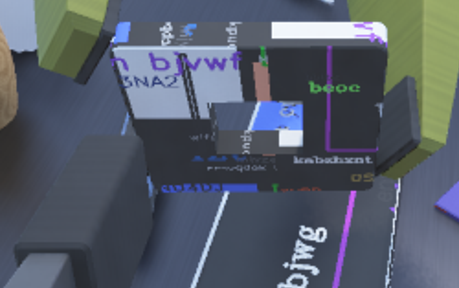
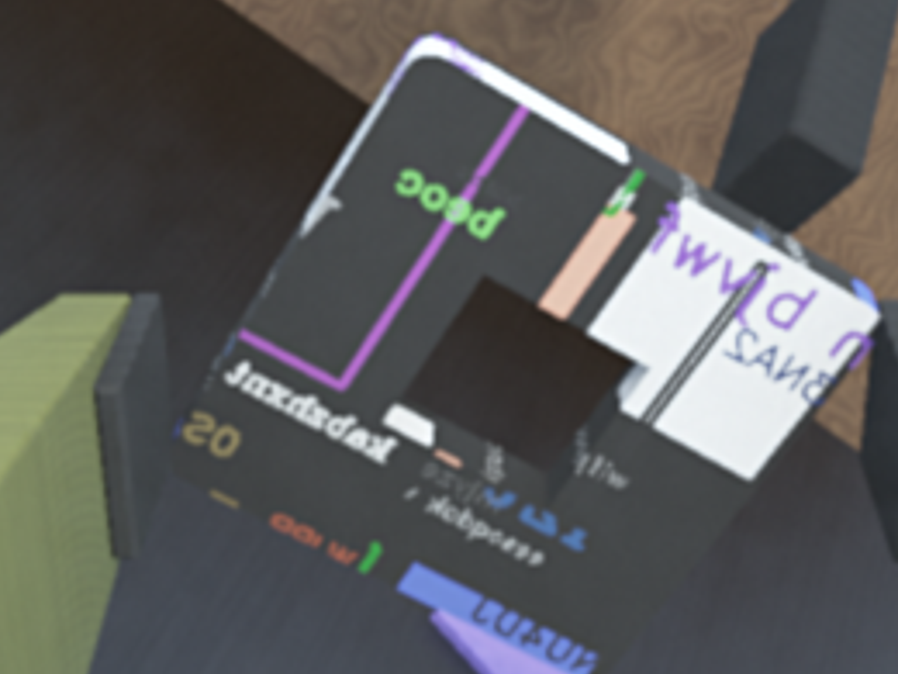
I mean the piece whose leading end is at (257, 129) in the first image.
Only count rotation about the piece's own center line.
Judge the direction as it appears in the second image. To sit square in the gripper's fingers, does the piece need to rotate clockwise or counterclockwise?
Counterclockwise
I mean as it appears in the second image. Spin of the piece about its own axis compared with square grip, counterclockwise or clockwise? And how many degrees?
Clockwise, 31°
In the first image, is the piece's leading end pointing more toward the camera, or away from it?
Toward
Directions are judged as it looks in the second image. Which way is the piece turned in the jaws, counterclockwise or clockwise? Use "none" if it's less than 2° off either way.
Clockwise
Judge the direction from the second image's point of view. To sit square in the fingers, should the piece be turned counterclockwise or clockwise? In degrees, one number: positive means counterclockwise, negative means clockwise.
31
